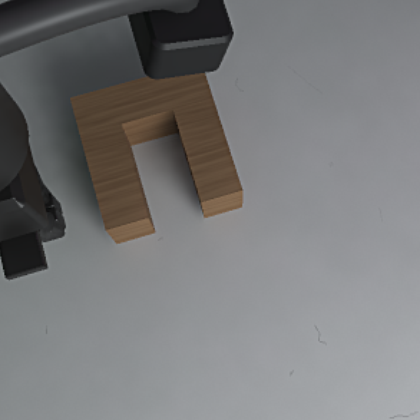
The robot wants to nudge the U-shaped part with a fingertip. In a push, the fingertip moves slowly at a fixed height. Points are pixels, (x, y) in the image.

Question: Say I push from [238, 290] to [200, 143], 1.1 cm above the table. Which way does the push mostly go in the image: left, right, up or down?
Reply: up

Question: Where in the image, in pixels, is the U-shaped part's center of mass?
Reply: [156, 147]

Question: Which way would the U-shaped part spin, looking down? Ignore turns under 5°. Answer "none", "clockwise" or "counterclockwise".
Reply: counterclockwise
